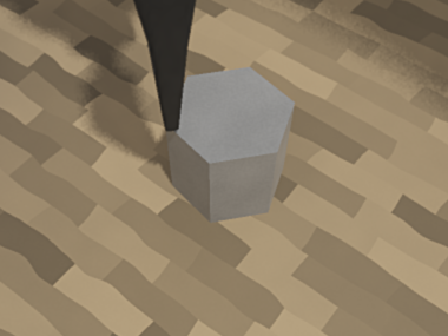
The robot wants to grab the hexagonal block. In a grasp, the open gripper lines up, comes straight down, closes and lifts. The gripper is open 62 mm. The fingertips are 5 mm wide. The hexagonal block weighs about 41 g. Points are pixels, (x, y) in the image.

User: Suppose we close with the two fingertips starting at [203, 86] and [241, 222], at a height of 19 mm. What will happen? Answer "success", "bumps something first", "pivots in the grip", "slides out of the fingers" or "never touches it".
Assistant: success
